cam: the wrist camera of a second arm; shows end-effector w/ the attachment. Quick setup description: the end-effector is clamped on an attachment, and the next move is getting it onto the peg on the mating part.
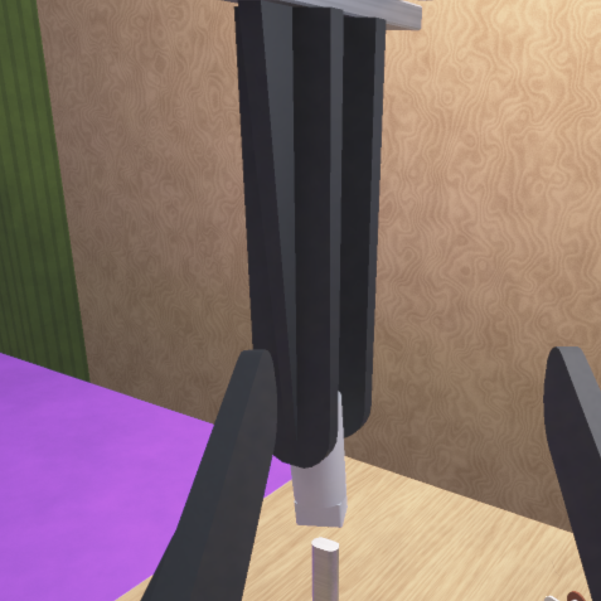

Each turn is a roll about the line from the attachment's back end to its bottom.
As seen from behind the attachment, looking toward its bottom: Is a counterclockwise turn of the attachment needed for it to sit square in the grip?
no
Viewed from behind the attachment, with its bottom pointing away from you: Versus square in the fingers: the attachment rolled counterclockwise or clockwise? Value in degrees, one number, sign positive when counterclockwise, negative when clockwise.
19
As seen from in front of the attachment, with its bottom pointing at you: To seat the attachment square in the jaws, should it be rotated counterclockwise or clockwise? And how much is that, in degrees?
counterclockwise, 19°
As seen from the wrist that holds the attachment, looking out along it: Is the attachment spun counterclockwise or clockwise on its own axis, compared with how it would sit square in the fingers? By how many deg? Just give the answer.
counterclockwise, 19°
